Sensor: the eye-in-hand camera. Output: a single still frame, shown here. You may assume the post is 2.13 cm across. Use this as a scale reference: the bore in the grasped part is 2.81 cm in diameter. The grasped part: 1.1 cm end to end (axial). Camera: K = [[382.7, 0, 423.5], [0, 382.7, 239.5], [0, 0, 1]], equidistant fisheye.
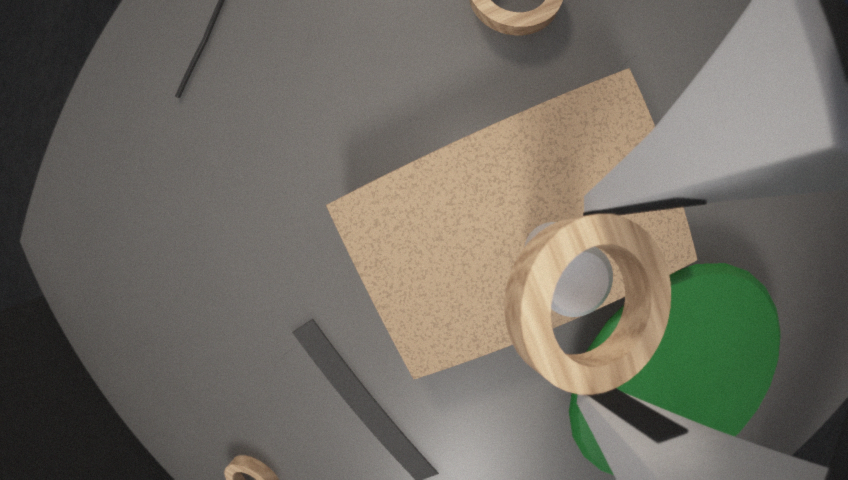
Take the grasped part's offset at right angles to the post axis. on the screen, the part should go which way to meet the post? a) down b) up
b
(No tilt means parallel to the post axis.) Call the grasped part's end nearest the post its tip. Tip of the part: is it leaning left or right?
Left.
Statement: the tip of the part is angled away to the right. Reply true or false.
false
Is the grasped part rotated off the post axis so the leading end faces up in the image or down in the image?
Down
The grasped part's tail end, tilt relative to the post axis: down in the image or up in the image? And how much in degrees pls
Up, 11°
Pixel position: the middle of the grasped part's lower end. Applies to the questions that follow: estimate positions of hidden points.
(581, 300)
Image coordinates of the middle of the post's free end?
(579, 283)
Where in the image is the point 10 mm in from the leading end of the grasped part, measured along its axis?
(602, 306)
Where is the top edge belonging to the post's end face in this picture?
(582, 251)
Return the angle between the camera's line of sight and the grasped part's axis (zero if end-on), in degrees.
31°
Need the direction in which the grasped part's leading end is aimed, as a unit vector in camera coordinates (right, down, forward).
[-0.11, 0.01, 0.99]
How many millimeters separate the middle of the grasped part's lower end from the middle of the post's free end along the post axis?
8.0 mm
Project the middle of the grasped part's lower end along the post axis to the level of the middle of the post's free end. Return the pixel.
(574, 290)
